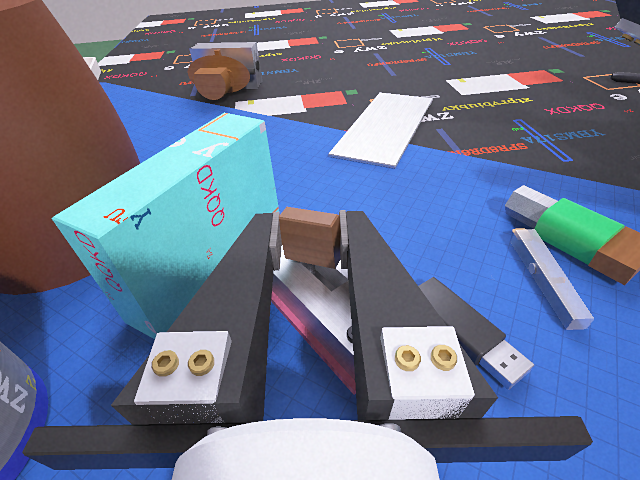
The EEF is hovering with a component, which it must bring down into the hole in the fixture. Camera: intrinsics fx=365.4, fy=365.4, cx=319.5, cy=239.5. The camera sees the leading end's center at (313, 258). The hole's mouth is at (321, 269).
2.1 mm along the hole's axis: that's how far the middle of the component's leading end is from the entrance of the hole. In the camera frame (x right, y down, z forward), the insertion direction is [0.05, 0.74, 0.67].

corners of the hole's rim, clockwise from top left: (296, 259), (313, 249), (349, 279), (331, 291)
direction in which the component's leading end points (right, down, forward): [0.10, 0.78, 0.62]
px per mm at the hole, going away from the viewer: 1.9
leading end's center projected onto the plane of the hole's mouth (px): (314, 262)

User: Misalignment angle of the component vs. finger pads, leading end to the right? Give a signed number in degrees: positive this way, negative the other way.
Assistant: 4

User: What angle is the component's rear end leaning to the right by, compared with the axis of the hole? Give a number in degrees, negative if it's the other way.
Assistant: -2

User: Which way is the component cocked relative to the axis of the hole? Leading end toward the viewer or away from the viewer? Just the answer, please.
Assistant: toward

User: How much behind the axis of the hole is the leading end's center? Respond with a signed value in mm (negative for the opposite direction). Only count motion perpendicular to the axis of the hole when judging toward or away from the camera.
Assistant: 4.3

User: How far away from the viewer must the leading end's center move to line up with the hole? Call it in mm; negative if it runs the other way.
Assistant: -4.3

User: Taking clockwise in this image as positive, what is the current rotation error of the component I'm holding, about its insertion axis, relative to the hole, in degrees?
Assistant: -29°

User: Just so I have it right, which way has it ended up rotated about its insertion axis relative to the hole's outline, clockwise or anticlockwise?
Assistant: Anticlockwise

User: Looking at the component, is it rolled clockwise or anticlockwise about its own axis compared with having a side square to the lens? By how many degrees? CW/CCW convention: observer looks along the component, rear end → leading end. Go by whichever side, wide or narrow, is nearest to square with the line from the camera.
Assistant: 29 degrees clockwise

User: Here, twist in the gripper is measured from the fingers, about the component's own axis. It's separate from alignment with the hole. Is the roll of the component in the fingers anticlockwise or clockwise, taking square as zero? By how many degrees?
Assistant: 23 degrees clockwise
